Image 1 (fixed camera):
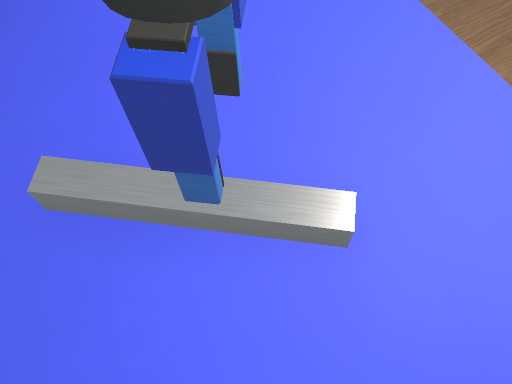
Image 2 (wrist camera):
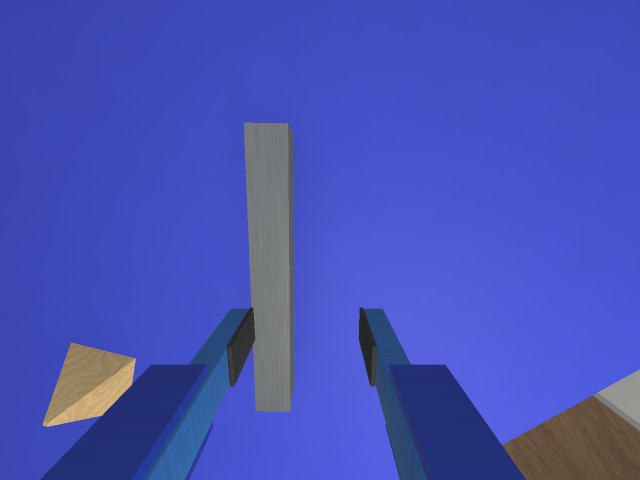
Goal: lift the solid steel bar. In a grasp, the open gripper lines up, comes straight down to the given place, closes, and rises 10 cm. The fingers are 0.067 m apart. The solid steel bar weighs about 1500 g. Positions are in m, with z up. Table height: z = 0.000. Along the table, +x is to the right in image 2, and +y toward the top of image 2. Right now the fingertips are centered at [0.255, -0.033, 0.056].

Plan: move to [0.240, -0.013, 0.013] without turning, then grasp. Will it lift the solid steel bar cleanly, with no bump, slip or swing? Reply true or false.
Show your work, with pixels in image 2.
Open fingertips: [247, 272] and [331, 272]
Their height above the table: 0.013 m
Way in: clear.
The fingers overlap it by 0.016 m from their tips.
Width at the pads: 0.028 m
Once gripped, the pads press on it head-on.
Weight: about 1500 g
Center of mass: [273, 277], 0.004 m horizontally from the middle of where it's gripped
The pads can hold that.
Answer: true

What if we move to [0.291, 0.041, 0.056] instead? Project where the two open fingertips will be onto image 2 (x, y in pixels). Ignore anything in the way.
[309, 208] and [424, 208]

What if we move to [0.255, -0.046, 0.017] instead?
[268, 312] and [351, 312]

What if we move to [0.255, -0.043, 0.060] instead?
[253, 341] and [359, 341]

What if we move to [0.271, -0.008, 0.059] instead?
[276, 288] and [386, 288]
